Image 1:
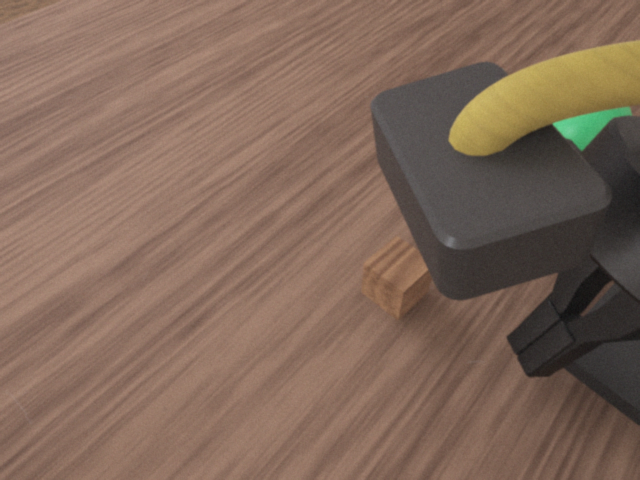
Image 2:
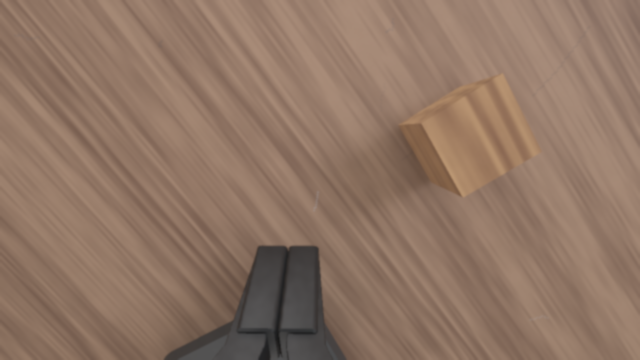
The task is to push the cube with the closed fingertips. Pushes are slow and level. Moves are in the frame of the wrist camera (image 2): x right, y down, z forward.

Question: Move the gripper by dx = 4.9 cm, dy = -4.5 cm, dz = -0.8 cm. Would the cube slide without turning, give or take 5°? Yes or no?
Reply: No

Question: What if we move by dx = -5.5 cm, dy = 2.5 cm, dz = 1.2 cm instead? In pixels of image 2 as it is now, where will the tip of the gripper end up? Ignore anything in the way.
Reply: (138, 320)
